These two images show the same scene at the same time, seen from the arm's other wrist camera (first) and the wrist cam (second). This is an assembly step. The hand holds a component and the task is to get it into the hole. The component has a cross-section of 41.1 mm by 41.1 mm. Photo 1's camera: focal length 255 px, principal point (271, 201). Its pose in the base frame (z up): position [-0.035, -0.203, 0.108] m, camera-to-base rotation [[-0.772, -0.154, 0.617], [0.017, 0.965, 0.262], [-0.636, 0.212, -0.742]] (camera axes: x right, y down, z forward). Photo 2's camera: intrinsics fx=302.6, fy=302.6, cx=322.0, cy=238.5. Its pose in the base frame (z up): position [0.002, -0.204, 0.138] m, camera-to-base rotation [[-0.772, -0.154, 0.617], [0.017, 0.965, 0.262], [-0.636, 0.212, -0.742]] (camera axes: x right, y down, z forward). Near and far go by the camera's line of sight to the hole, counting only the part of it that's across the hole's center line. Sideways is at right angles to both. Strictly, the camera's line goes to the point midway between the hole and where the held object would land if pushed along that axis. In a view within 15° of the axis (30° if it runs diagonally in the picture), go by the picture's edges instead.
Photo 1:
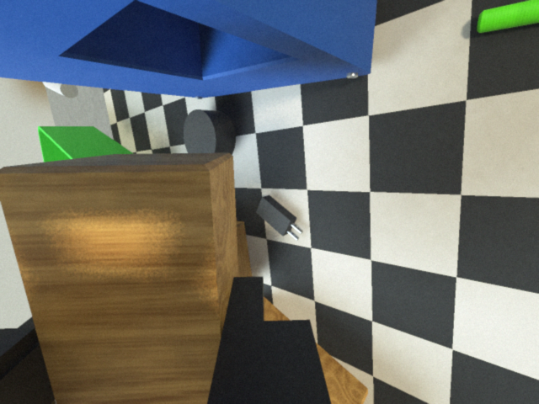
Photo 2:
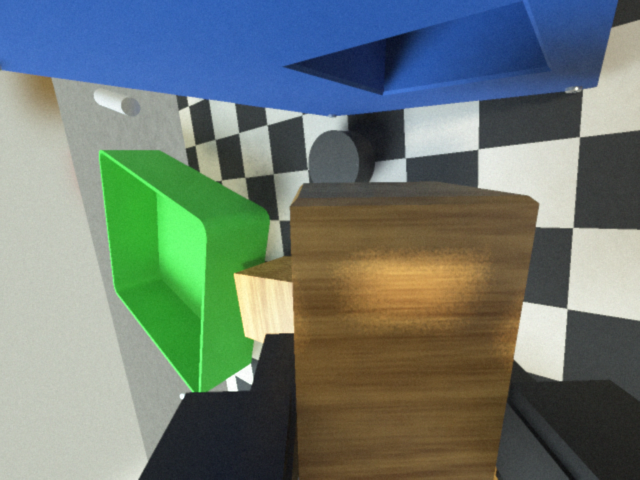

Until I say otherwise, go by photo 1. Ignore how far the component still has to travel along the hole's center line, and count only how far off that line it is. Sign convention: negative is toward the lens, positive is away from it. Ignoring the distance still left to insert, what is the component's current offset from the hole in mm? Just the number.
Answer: -5.7

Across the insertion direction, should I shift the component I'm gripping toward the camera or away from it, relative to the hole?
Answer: I should shift it away from the camera.

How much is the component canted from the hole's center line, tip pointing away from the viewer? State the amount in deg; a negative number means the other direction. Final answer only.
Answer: 1

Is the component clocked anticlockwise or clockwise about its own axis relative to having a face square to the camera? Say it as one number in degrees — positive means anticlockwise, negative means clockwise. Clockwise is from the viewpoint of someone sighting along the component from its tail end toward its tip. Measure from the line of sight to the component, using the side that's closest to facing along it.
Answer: 24

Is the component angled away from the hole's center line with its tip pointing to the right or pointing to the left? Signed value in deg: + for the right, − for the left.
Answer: 1
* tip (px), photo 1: (148, 157)
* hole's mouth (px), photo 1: (184, 57)
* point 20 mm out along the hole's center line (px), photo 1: (191, 132)
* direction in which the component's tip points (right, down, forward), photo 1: [-0.01, -0.97, -0.24]
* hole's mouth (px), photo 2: (422, 68)
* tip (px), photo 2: (386, 187)
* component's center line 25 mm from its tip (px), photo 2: (382, 289)
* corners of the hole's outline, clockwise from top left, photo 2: (288, 66), (519, 4), (547, 70), (383, 94)
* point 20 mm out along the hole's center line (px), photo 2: (416, 156)
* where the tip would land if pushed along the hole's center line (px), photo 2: (392, 56)
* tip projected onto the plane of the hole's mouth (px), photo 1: (132, 47)
